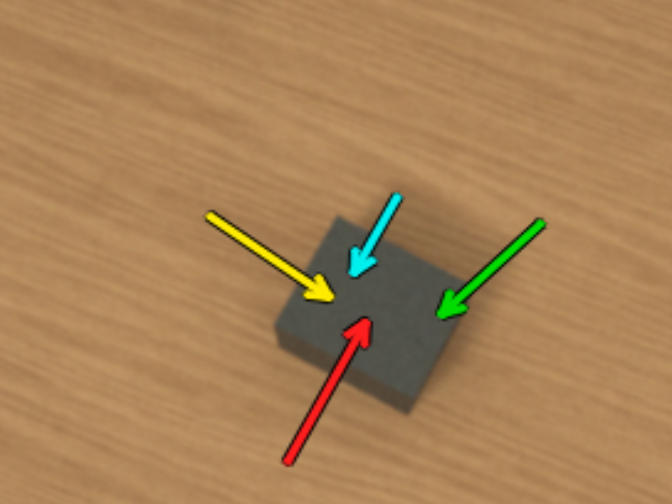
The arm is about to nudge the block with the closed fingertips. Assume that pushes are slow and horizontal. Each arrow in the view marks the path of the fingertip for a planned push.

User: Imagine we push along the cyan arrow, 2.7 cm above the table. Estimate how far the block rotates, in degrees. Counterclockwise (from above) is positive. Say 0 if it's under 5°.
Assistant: 18

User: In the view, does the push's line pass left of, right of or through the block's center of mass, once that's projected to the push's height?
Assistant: Left of it

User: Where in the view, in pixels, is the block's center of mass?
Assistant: (373, 317)

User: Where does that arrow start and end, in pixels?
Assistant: From (397, 197) to (354, 272)
